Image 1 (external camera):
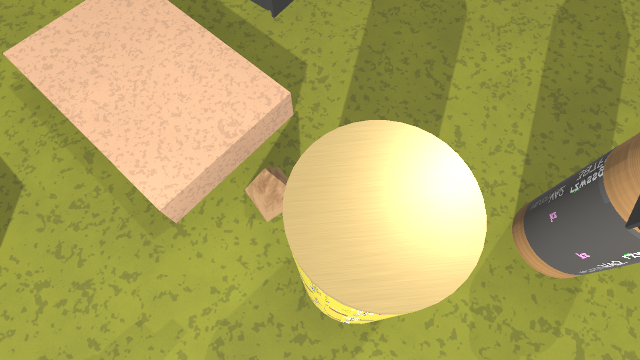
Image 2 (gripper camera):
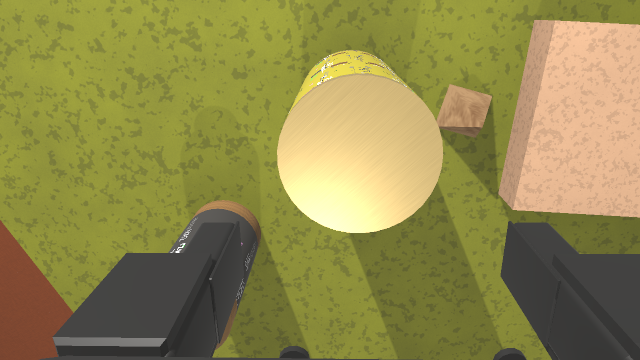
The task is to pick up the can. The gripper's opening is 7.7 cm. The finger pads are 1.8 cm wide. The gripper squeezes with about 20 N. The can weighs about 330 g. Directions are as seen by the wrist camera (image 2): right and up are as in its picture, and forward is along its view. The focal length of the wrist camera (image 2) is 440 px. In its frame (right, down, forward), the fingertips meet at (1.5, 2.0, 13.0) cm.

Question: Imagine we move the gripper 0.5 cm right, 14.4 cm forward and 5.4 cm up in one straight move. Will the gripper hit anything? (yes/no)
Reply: yes

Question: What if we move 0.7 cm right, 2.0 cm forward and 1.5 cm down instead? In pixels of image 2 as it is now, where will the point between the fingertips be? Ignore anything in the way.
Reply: (386, 283)

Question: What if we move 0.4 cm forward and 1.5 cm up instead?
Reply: (369, 197)

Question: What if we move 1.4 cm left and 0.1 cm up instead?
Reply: (323, 246)

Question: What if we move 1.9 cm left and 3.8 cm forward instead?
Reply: (309, 233)
